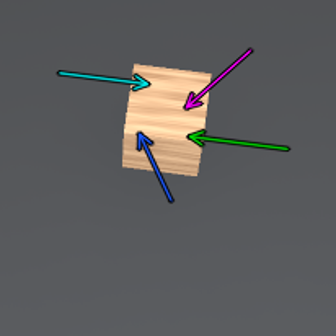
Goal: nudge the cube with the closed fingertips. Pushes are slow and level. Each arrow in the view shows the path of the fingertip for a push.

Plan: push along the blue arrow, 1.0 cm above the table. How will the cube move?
It slides, and turns clockwise by about 35° (seen from above).
